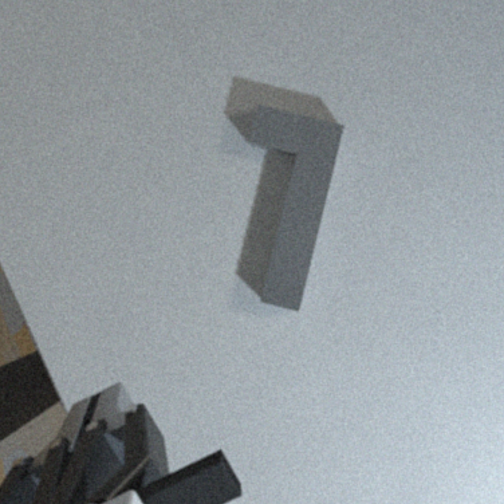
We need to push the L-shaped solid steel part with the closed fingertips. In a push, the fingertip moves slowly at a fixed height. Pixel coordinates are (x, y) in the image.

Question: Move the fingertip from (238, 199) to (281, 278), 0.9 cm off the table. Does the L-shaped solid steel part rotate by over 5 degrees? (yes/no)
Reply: yes
